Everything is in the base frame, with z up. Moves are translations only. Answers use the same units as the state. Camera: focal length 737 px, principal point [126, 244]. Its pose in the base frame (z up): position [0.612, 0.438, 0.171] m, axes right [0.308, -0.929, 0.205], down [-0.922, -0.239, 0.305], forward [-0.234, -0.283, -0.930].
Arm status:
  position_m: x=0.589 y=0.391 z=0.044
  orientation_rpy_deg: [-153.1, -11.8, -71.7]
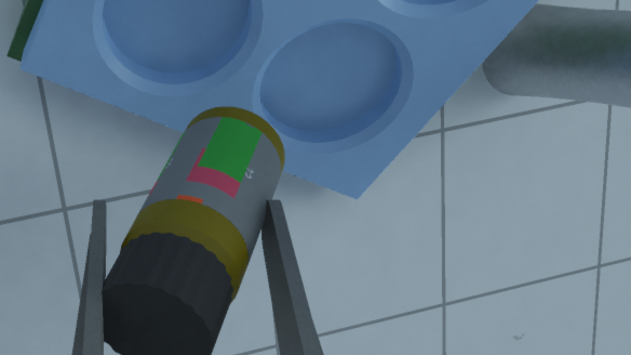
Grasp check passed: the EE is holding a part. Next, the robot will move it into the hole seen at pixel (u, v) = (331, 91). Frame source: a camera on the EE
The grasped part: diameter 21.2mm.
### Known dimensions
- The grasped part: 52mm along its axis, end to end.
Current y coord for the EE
0.391
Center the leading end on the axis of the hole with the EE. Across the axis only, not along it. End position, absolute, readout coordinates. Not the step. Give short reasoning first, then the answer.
Now at x=0.589 y=0.391 z=0.044
Move by x=0.009 y=-0.020 z=0.006
x: 0.589 + 0.009 = 0.598
y: 0.391 - 0.020 = 0.371
z: 0.044 + 0.006 = 0.050
Final answer: x=0.598 y=0.371 z=0.050
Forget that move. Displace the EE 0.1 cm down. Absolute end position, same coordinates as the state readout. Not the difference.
x=0.589 y=0.391 z=0.043
